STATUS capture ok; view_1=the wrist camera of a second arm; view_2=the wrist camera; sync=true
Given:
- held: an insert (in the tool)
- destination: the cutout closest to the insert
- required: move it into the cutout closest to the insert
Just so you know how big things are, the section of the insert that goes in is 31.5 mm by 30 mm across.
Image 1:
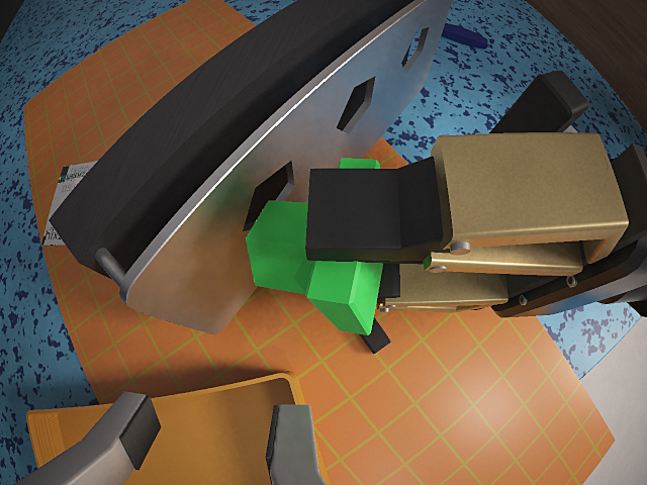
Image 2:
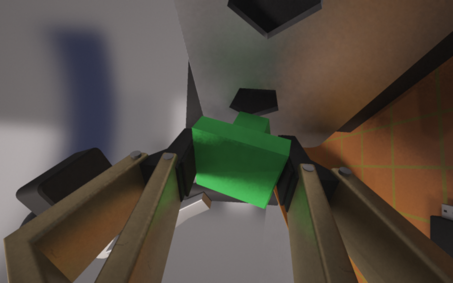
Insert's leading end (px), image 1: (265, 243)
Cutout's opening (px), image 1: (271, 198)
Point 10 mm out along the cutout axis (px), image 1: (290, 212)
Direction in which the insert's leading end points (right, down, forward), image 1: [-0.95, -0.10, 0.30]
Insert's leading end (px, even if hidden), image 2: (251, 129)
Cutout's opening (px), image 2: (254, 104)
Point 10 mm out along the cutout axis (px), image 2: (254, 117)
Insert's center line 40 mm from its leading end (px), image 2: (233, 171)
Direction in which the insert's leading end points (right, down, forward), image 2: [0.35, -0.61, 0.71]
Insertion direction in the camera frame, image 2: [0.10, -0.91, 0.41]
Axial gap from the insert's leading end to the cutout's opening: 1.0 cm
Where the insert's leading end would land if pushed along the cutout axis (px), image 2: (252, 117)
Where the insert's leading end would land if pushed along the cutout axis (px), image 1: (245, 228)

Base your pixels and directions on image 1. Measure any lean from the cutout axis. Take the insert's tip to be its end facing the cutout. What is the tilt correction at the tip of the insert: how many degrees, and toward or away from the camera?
10° toward the camera

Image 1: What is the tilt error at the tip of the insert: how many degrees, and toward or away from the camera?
10° away from the camera

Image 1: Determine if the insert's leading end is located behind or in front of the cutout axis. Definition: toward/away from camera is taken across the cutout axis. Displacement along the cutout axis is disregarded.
In front

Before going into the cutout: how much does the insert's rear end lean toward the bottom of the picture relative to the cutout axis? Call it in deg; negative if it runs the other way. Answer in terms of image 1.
-27

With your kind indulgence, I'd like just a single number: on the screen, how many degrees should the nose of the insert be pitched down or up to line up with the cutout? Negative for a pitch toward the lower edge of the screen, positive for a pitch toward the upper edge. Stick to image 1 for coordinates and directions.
+27°
